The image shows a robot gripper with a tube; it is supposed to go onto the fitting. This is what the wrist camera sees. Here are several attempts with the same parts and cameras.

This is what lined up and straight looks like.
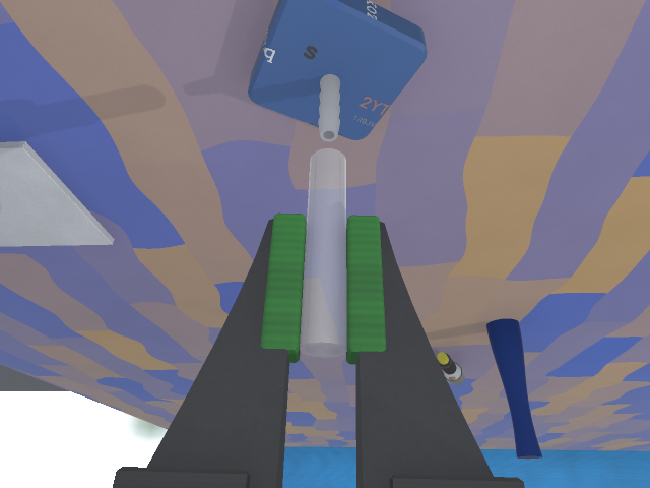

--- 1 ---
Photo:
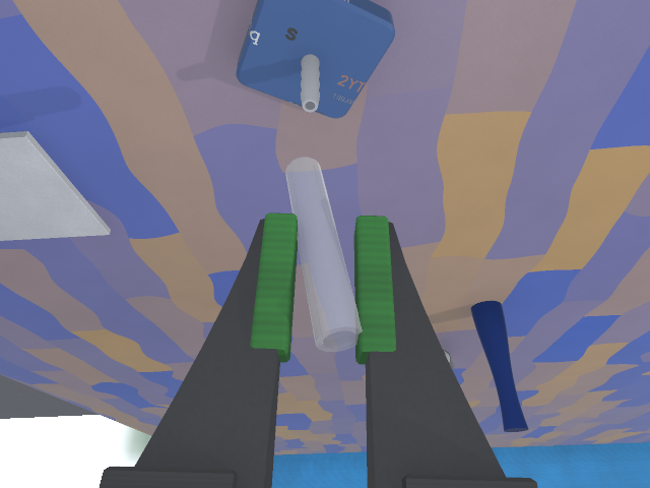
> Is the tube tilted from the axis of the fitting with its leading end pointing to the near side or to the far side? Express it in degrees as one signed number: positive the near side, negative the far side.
-7.3

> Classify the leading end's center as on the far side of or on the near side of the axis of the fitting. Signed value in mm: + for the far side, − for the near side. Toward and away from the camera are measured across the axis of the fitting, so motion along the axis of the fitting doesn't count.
-1
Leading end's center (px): (303, 170)
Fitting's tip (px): (310, 105)
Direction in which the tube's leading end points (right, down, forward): [-0.17, -0.75, 0.64]

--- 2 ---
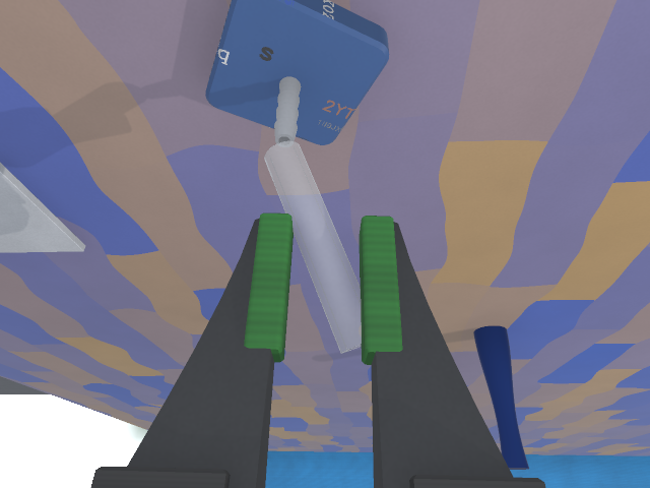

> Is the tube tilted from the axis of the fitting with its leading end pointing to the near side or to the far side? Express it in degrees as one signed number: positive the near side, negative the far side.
10.1

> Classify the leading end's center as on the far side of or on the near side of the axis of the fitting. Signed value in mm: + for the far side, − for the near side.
-1
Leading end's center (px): (281, 151)
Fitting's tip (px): (284, 140)
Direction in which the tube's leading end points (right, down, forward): [-0.37, -0.88, 0.29]

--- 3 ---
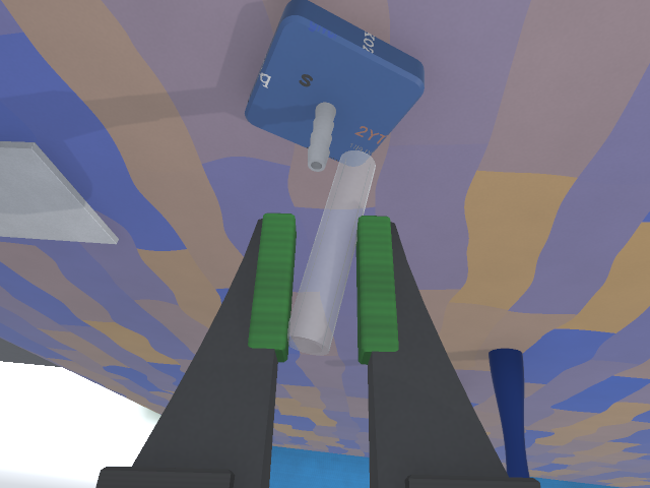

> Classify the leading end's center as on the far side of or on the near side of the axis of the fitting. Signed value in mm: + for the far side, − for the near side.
-4
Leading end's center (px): (357, 162)
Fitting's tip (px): (316, 165)
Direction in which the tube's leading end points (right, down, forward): [0.24, -0.82, 0.52]

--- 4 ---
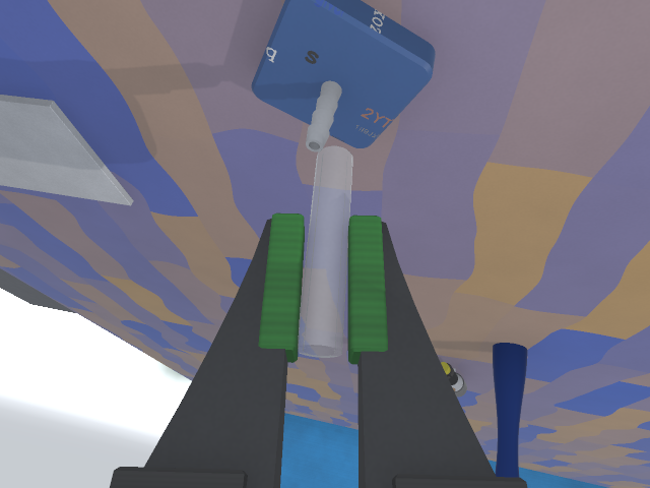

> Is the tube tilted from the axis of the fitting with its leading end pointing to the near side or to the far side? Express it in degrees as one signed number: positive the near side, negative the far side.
-2.1

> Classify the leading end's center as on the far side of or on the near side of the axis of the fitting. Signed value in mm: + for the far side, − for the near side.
-2
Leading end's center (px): (335, 157)
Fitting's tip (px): (314, 145)
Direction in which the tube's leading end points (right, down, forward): [0.08, -0.87, 0.48]
